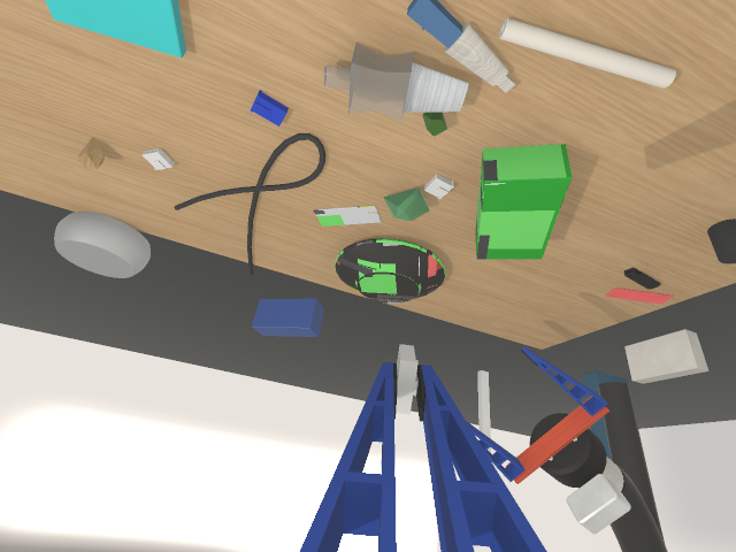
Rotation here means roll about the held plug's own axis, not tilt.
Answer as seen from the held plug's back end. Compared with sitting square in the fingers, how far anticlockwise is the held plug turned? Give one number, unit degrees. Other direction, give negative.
-4.3
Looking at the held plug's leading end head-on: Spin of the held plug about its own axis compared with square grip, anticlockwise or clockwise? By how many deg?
anticlockwise, 4.3°
